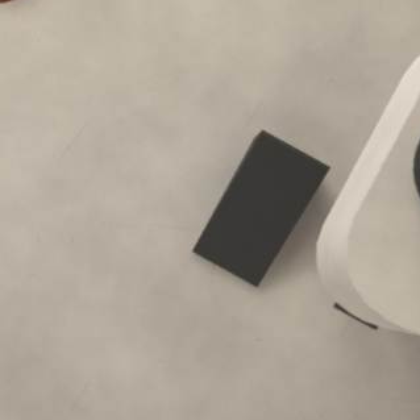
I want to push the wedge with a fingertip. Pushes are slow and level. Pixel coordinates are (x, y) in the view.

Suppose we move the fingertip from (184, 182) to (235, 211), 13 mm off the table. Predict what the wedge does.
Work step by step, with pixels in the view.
In the view, it goes mostly right.
The center of mass is at (266, 194).
The push's line passes below the center of mass.
Pushing right, below the center of mass, turns it counterclockwise.
Answer: It slides, and turns counterclockwise by about 15° (seen from above).
